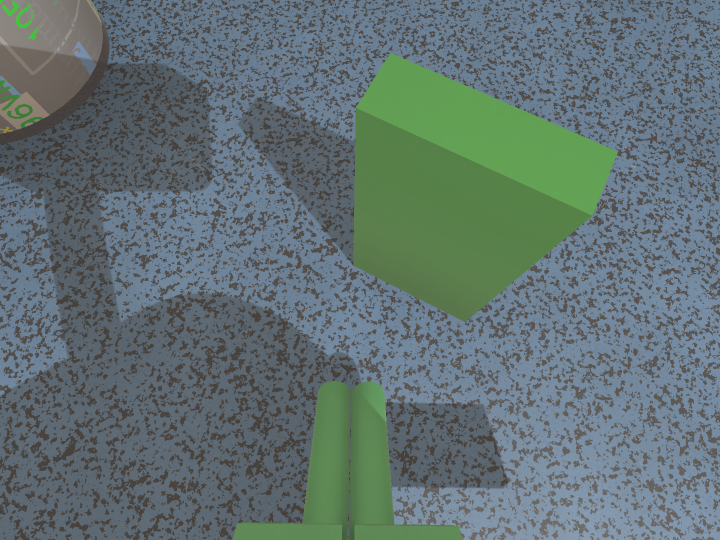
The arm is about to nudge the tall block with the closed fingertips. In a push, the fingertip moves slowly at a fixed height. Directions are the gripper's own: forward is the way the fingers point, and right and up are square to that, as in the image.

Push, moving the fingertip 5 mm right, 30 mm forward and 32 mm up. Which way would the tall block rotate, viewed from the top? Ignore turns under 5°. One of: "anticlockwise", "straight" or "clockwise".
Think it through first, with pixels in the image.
The push goes from [351, 401] to [372, 247].
In the image, it goes mostly up.
The center of mass is at [439, 228]. Projected to the push's height, it's at [421, 265].
The push's line passes left of the center of mass.
Pushing up, left of the center of mass, turns it clockwise.
Answer: clockwise

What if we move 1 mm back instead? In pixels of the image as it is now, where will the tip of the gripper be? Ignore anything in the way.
[351, 403]
